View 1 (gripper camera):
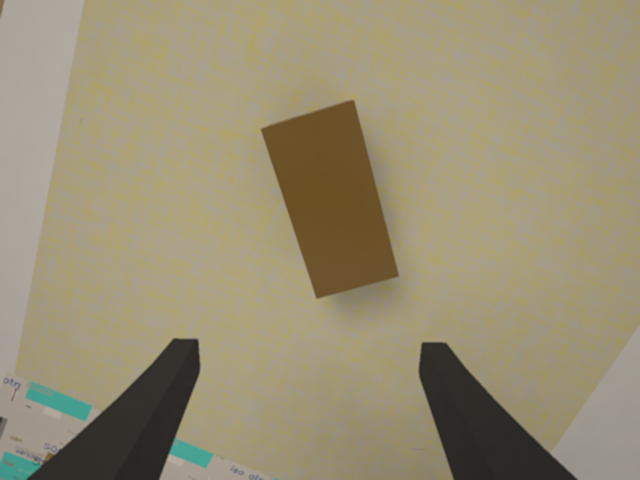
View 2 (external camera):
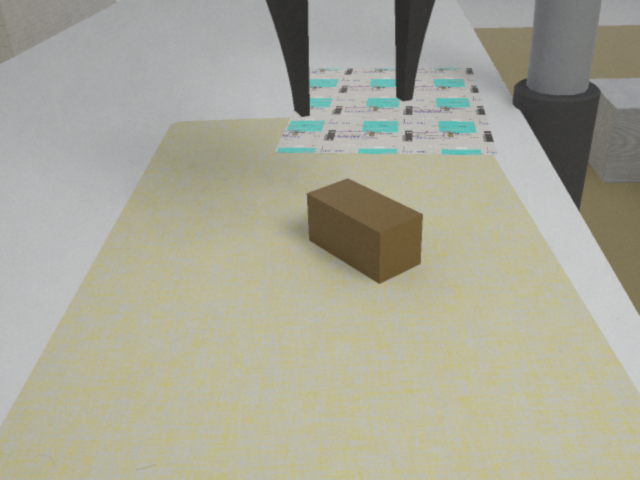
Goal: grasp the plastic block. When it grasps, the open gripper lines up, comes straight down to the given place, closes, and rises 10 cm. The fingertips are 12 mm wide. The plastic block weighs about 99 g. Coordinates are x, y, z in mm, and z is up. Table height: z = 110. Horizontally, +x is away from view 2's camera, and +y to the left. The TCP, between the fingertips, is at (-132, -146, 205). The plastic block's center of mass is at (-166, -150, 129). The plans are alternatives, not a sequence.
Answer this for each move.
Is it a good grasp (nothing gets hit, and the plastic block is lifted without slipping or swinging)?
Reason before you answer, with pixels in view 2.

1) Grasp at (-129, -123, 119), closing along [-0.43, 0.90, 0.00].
Open fingertips: (283, 227) and (364, 206)
Their height above the table: 9 mm
Way in: clear.
The fingers overlap it by 29 mm from their tips.
They meet a corner or a slope.
That's too steep for friction to hold.
Answer: No.

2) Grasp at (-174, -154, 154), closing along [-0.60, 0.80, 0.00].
Open fingertips: (329, 215) and (407, 185)
Their height above the table: 44 mm
Way in: clear.
Between the pads: nothing. They close 6 mm short of it.
Answer: No.
